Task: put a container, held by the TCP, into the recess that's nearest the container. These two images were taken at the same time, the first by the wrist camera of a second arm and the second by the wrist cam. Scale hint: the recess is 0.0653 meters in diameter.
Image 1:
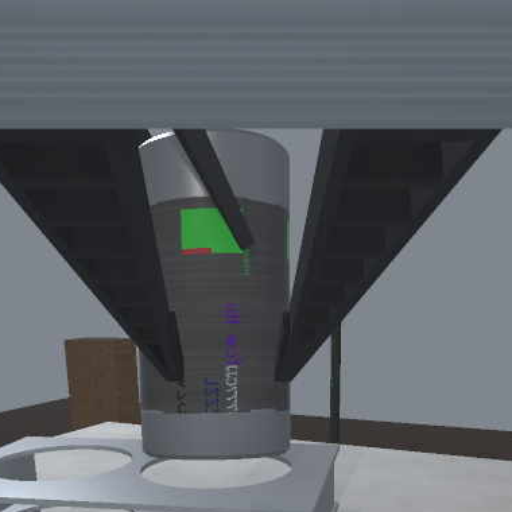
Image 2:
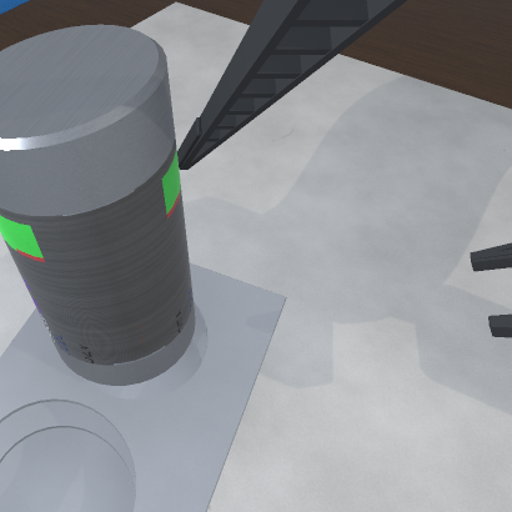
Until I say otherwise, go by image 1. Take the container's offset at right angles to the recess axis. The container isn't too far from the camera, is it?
Yes, it is.
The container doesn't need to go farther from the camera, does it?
No, it doesn't.
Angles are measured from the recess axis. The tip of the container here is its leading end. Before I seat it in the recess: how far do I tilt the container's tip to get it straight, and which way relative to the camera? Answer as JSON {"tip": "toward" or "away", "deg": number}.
{"tip": "away", "deg": 8.4}
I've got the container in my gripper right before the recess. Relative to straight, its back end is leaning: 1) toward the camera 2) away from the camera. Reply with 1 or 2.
2
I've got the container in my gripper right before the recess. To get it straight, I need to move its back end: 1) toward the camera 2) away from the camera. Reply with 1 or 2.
1
